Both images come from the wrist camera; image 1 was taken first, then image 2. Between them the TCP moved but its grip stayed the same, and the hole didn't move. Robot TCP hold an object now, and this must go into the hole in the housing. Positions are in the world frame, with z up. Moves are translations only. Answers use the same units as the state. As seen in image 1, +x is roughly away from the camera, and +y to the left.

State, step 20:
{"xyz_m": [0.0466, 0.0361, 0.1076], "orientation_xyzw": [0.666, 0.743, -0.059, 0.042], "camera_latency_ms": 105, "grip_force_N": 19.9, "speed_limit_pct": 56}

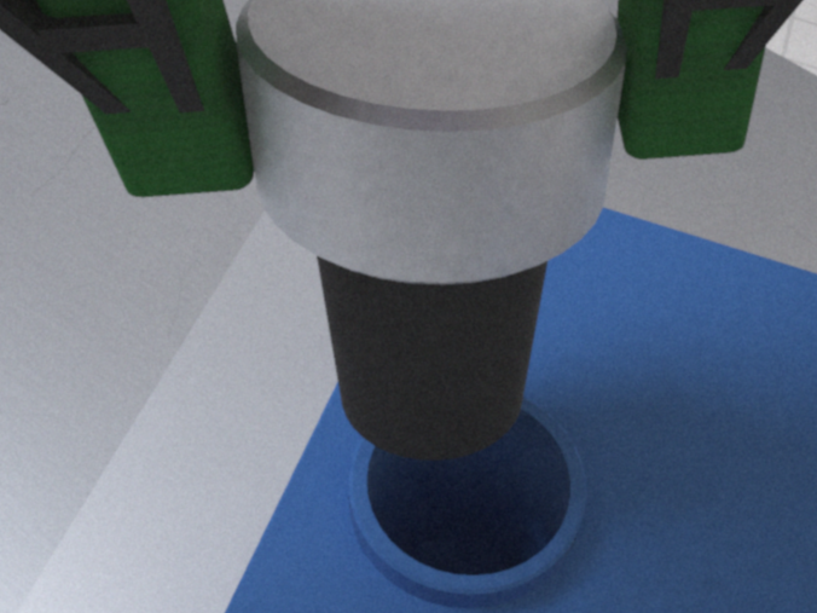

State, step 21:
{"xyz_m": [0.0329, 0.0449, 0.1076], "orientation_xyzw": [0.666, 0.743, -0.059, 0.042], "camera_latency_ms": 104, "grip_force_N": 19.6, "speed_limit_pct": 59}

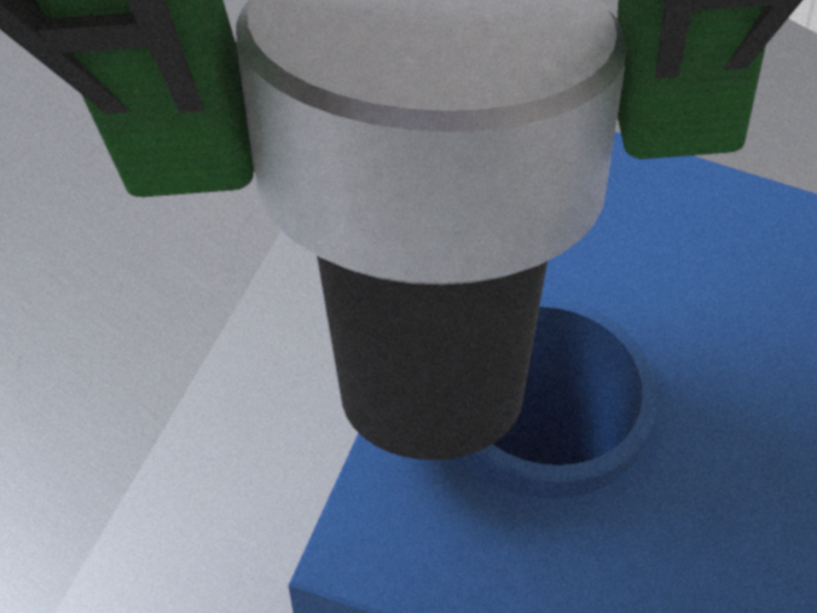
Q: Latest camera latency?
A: 104 ms
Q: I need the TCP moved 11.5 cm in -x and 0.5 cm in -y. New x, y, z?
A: [-0.0821, 0.0399, 0.1076]
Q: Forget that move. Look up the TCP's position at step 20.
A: [0.0466, 0.0361, 0.1076]
